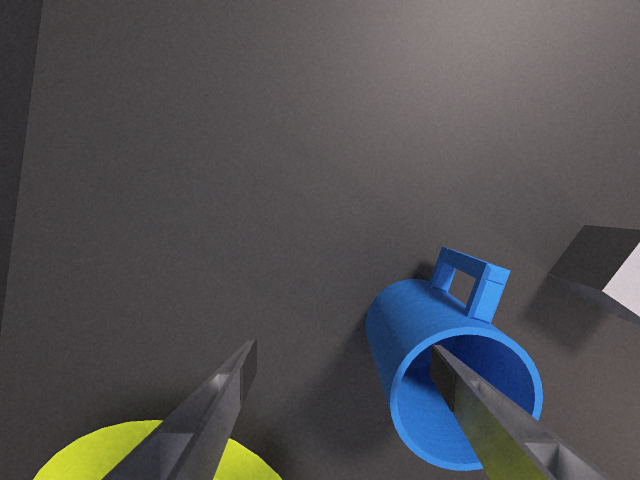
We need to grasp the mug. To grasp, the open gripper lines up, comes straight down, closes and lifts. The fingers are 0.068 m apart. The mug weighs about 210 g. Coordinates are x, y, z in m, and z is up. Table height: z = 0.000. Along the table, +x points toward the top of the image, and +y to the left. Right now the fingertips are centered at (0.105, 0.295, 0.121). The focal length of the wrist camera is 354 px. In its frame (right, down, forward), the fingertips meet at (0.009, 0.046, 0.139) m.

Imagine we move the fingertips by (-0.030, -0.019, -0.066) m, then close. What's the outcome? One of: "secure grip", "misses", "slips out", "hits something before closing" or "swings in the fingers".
secure grip
